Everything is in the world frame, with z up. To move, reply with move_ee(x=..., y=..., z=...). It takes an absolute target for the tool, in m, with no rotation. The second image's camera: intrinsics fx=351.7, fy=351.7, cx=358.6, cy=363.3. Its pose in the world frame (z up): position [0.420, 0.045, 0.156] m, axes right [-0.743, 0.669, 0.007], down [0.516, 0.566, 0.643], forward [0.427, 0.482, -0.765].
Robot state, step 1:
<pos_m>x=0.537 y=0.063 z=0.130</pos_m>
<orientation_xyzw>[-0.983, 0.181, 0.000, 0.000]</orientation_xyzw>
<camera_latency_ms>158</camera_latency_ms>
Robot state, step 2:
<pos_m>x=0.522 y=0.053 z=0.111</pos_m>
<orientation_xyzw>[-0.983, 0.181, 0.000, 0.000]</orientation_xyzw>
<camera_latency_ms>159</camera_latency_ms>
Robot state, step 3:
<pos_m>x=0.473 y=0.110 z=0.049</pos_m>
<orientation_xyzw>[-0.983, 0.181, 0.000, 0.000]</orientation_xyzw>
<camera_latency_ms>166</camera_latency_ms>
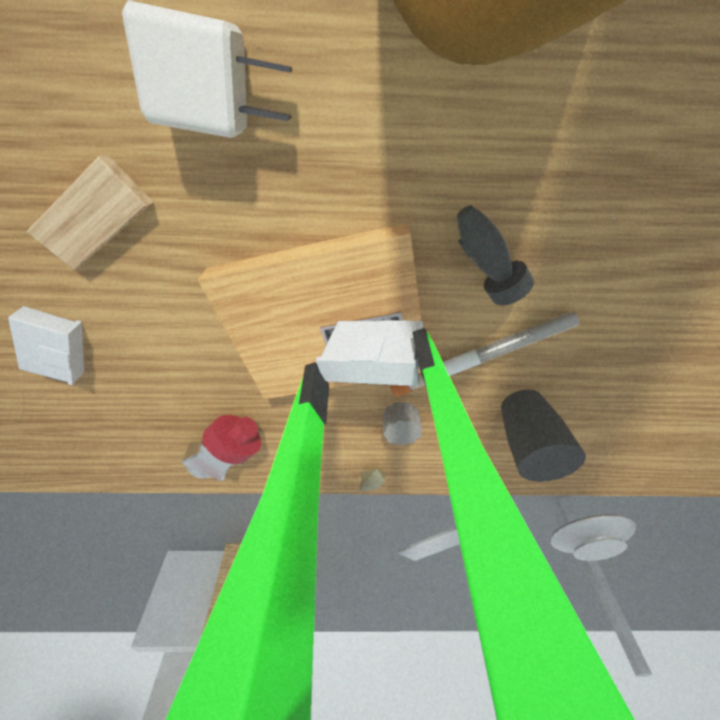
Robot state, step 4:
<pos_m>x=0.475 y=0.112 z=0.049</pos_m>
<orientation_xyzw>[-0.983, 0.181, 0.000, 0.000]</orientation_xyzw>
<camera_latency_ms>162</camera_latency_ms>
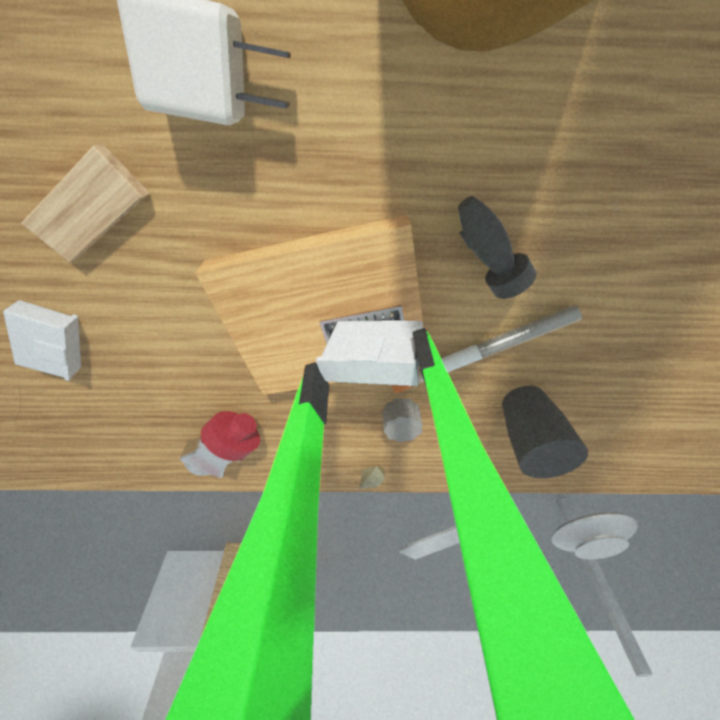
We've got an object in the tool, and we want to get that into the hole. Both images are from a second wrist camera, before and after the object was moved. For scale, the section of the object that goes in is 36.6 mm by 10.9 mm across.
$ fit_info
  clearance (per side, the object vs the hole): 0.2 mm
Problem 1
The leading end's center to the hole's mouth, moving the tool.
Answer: move_ee(x=0.487, y=0.114, z=0.031)
